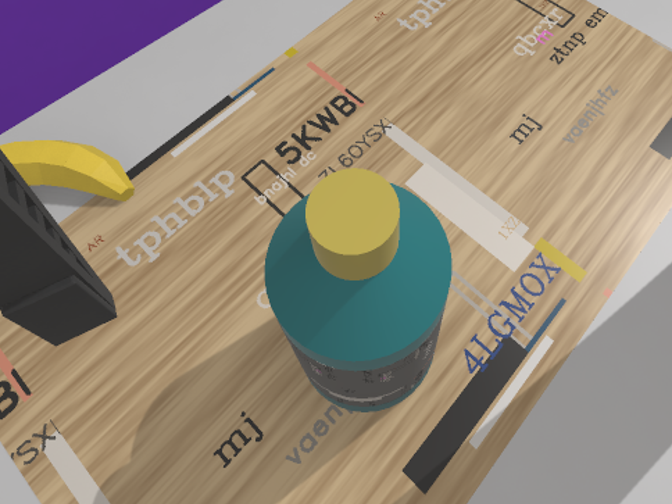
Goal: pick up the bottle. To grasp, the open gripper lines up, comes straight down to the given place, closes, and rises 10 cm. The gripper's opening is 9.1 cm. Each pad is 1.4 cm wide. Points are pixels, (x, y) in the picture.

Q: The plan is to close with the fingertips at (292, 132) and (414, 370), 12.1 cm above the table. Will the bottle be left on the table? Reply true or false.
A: false
